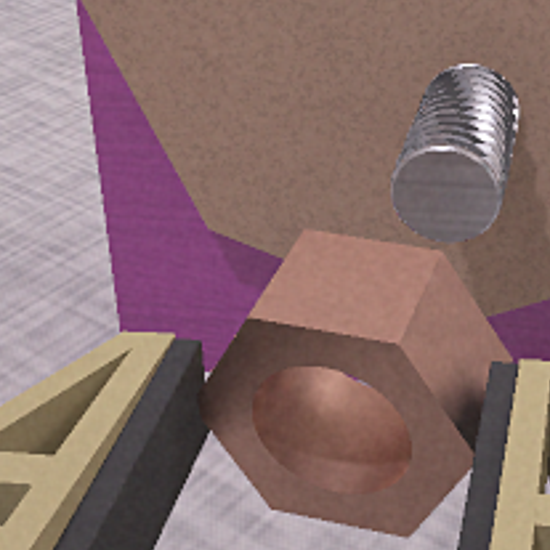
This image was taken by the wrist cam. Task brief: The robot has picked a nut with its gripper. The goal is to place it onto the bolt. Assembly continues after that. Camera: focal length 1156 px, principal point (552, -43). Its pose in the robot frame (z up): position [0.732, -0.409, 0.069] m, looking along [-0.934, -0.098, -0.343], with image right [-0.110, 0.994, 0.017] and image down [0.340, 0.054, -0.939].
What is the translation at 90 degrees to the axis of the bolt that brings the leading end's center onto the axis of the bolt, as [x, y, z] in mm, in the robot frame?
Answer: [0.0, 1.1, -3.6]
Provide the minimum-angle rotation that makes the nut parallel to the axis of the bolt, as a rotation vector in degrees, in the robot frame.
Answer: [0, -5, 8]
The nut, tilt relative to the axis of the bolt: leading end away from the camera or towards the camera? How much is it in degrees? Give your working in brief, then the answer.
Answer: If it were straight, the nut would be seen about 40° from end-on
It's seen about 47° from end-on
Its tail end leans 47 - 40 = 7° away from the camera, so its leading end points towards the camera
=> Towards, 7°
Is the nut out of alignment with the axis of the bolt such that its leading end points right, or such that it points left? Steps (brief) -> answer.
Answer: Leading end at (379, 333)
10 mm back along its center line: (332, 429)
If it were straight, that would be at (350, 422)
The difference has a component of 15.8 px left
At about 13.82 px/mm, that's 15.8 / 13.82 = 1.1 mm
Its tail end leans asin(1.1 / 10) = 6° that way, so its leading end points right
=> Right
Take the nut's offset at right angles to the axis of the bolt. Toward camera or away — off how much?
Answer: 3.2 mm toward the camera.
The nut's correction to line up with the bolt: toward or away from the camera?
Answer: Away
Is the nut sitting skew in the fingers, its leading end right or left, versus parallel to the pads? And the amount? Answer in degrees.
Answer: Right, 8°
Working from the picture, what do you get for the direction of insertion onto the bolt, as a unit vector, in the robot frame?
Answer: [-1.00, -0.04, 0.00]
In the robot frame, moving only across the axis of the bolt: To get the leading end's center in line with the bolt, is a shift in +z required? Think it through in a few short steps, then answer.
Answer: Move right ≈ 2.0 mm, along [-0.04, 0.96, -0.27]
Move away from the camera ≈ 3.2 mm, along [0.01, -0.27, -0.96]
z: 2.0 × -0.27 + 3.2 × -0.96 = -3.6 mm
=> No
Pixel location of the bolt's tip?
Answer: (445, 196)
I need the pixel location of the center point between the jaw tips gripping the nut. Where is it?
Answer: (348, 394)
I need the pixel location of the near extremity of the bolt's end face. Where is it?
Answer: (459, 149)
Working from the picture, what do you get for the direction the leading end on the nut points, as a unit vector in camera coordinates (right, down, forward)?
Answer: [0.21, -0.41, 0.88]
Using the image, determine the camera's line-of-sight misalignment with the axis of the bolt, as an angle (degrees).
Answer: 33°
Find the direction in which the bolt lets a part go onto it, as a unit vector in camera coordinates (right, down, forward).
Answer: [0.07, -0.34, 0.94]
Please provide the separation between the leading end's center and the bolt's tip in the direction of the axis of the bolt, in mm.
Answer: 26.4 mm
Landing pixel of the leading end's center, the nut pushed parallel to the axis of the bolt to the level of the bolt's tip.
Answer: (434, 165)
